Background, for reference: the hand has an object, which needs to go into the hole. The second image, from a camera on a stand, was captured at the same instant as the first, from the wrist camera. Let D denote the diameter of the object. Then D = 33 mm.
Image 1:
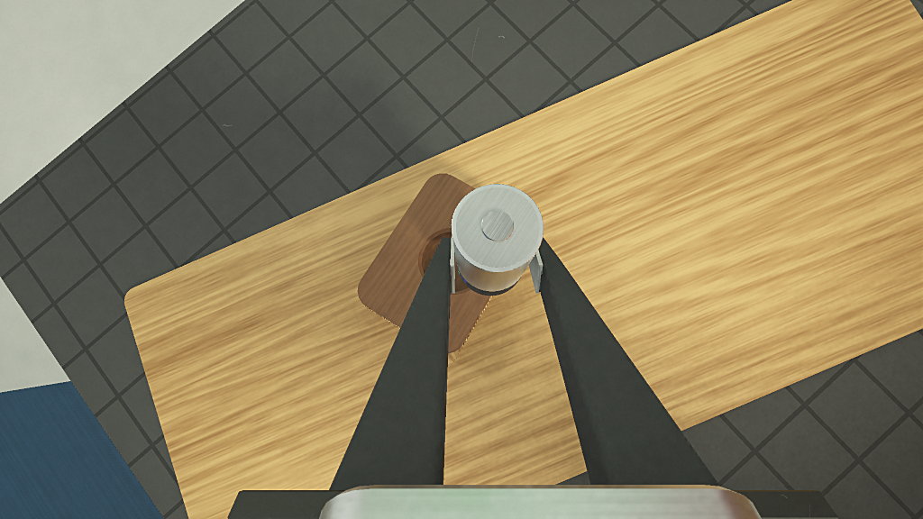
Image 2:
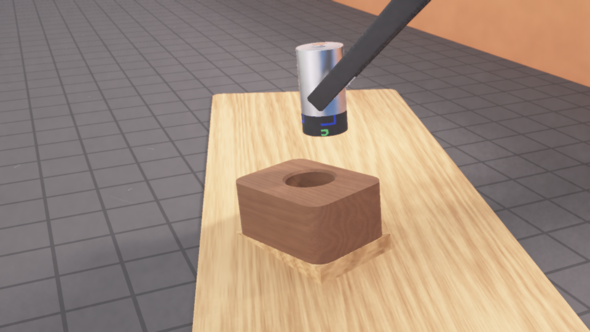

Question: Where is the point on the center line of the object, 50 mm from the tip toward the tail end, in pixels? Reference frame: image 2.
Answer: (320, 61)

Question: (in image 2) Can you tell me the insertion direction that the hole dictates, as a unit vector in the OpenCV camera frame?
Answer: [0.09, 0.95, 0.31]

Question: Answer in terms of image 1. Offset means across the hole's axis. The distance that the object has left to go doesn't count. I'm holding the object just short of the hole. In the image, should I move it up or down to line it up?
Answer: up

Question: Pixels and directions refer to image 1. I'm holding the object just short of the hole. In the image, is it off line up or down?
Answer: down

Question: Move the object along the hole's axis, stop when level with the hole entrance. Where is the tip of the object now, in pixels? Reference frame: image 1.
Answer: (486, 275)

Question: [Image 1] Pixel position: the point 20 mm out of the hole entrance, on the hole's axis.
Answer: (451, 251)

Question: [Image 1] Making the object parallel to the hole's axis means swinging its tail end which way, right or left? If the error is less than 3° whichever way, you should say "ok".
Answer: ok

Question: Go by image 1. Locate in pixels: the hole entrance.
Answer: (452, 260)

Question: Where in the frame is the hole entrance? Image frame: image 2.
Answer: (309, 177)

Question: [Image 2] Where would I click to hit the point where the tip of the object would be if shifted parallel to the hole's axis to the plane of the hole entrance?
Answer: (328, 169)

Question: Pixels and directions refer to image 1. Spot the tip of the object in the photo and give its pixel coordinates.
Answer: (490, 263)

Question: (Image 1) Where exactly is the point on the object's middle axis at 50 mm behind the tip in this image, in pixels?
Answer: (495, 235)

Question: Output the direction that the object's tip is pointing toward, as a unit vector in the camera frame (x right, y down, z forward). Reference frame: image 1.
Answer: [0.03, 0.22, 0.97]

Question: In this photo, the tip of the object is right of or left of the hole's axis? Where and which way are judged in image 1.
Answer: right

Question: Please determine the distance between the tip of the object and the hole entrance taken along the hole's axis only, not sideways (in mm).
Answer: 29.7 mm

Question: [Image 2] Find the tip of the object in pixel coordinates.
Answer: (325, 130)

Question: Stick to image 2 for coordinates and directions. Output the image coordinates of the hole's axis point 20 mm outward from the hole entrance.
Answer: (307, 151)
